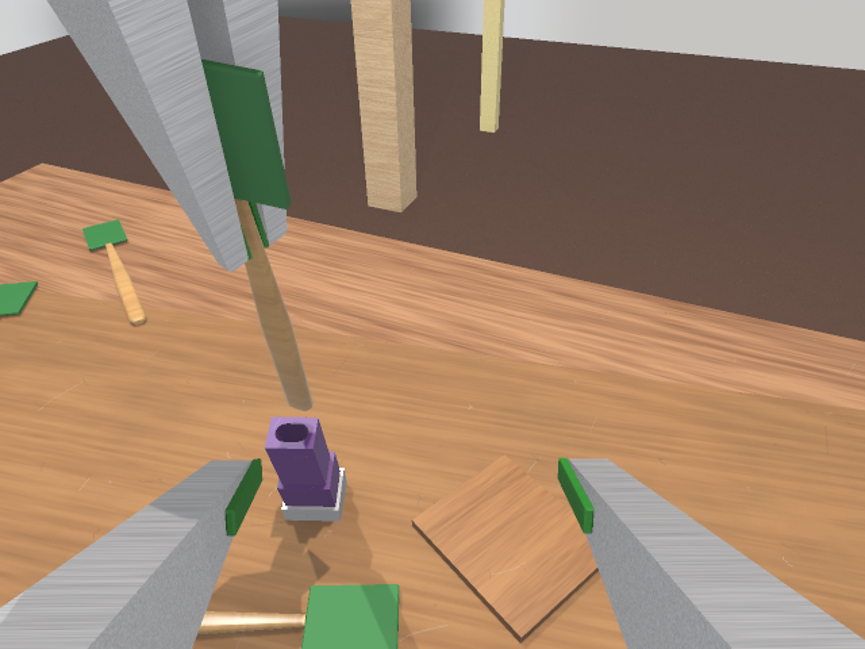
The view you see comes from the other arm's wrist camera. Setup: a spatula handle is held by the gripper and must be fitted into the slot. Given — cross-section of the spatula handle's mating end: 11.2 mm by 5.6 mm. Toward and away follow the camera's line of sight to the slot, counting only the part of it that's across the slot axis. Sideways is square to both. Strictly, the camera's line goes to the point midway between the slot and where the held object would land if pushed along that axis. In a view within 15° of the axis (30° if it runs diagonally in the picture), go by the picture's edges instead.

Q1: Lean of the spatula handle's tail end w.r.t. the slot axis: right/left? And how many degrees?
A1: right, 1°
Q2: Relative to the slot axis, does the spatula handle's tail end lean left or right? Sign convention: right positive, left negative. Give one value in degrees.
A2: 1
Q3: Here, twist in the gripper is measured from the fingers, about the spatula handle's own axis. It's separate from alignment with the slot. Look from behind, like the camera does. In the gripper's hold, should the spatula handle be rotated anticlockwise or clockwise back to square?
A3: It should be rotated clockwise by 25 degrees.
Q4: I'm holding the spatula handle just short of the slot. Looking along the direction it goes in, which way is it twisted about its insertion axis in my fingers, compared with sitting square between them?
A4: Counterclockwise
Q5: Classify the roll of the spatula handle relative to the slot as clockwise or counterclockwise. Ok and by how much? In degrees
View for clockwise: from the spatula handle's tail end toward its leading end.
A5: clockwise, 13°
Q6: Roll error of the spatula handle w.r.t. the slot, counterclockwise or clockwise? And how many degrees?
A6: clockwise, 13°
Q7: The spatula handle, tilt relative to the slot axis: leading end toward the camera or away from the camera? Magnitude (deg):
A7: away, 6°
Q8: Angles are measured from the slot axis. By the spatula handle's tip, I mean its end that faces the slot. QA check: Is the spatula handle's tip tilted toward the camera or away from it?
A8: The tip is tilted 6° away from the camera.
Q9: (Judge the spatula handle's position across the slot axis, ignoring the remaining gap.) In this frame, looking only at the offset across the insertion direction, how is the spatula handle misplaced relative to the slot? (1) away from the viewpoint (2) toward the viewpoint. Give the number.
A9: 1
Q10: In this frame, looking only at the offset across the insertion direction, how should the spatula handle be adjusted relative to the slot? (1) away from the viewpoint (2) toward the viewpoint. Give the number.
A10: 2
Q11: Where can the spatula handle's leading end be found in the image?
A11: [301, 406]
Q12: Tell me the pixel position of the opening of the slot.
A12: [291, 432]
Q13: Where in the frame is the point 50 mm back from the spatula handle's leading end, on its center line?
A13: [282, 344]
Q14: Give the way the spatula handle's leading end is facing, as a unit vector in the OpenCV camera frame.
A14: [-0.03, 0.57, 0.82]
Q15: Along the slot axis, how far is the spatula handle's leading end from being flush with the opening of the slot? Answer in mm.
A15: 11.7 mm
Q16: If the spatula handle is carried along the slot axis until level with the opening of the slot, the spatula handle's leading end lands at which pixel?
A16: [306, 420]
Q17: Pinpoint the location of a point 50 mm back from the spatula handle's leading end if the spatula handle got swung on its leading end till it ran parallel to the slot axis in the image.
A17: [276, 334]
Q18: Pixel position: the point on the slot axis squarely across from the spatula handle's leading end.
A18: [286, 418]
